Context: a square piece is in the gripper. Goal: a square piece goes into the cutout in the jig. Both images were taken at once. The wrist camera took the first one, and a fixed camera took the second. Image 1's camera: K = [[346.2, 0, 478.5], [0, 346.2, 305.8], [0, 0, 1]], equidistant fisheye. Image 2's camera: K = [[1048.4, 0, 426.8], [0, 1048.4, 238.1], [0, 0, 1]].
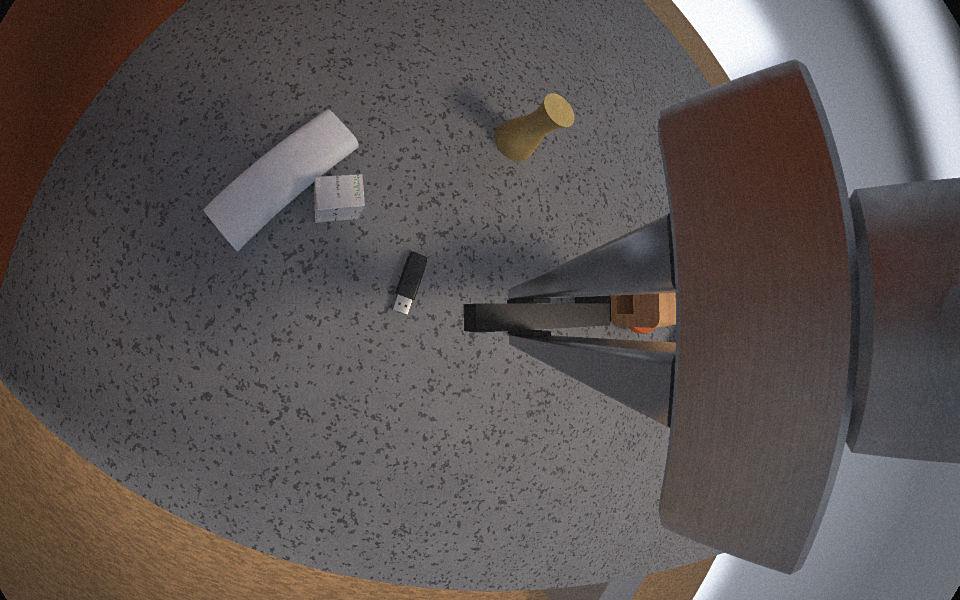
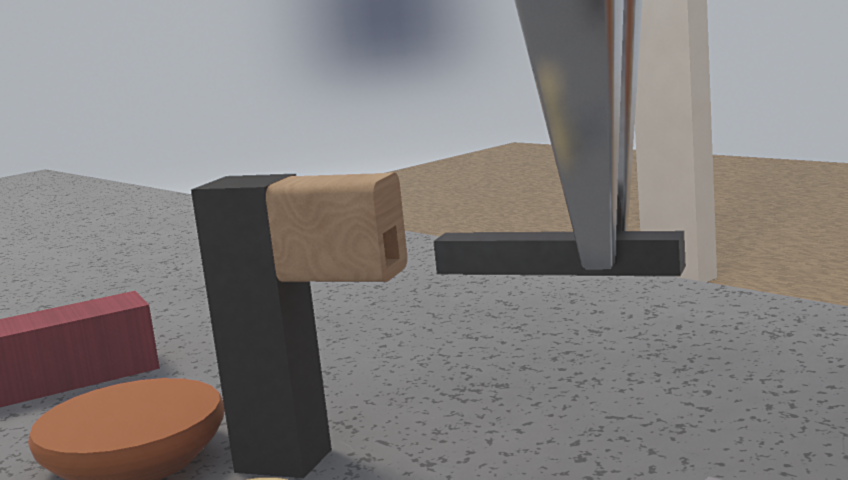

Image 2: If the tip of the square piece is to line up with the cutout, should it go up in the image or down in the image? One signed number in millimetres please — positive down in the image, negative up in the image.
-3.0
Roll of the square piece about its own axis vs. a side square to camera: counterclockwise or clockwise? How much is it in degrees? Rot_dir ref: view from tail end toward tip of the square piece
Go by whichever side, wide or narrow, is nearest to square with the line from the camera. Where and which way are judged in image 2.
15° counterclockwise
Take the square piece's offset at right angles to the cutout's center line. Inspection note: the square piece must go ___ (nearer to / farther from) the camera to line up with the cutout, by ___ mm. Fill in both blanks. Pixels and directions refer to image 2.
Nearer to, 7.9 mm
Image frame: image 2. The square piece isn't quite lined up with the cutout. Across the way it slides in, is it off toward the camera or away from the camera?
away
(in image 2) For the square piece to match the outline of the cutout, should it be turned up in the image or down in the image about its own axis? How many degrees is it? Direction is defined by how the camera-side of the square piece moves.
0°
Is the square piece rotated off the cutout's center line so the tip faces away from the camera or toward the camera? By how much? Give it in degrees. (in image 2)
1° away
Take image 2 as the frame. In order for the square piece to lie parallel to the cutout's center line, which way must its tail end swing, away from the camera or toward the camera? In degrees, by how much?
1° away
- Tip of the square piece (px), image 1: [602, 314]
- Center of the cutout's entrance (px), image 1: [624, 303]
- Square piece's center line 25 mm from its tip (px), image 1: [575, 315]
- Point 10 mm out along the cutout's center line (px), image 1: [615, 303]
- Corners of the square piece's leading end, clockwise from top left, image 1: [594, 303], [610, 303], [610, 325], [594, 324]
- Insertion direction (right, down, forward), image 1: [0.88, -0.03, 0.47]
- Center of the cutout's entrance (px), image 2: [391, 246]
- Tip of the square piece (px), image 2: [441, 253]
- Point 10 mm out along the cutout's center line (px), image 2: [413, 246]
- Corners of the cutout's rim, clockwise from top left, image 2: [382, 233], [396, 224], [399, 258], [386, 268]
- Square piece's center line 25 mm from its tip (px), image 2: [498, 253]
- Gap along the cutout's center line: 18.9 mm
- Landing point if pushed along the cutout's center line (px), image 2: [398, 253]
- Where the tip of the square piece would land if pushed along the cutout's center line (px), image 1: [619, 313]
